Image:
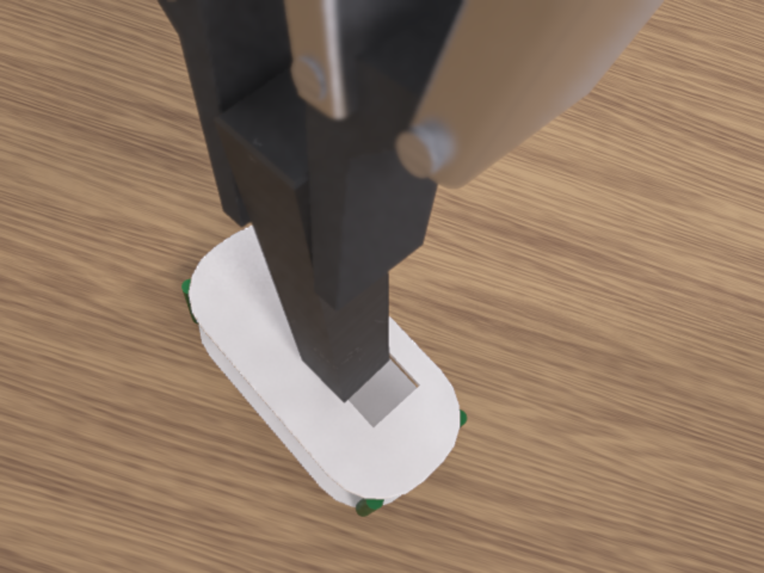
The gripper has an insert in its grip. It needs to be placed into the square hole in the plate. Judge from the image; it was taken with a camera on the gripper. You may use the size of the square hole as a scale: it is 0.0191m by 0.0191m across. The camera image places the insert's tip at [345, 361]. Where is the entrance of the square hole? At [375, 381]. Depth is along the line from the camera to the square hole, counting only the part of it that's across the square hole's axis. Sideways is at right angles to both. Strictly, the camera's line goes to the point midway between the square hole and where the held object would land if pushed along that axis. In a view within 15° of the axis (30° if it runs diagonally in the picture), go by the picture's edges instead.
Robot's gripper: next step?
Swing the insert's top 10 degrees right, pivoting on its lower end. Shift the insert 0.0100 m right. Then slide it straight in.
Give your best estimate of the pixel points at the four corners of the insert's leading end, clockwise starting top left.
[305, 361], [346, 324], [386, 361], [344, 401]
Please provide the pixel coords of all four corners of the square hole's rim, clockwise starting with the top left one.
[328, 378], [376, 338], [420, 385], [373, 428]
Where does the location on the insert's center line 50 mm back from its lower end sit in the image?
[330, 277]
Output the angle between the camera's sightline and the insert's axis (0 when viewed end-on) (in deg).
21 degrees
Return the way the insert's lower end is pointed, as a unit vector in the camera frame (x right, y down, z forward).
[0.01, 0.46, 0.89]
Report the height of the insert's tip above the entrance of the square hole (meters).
0.0080 m
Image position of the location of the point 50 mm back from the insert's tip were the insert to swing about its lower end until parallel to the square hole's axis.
[370, 288]
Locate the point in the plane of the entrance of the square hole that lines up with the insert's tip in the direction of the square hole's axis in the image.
[343, 369]
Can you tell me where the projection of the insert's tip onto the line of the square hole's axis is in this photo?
[379, 373]
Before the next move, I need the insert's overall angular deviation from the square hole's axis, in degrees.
10 degrees
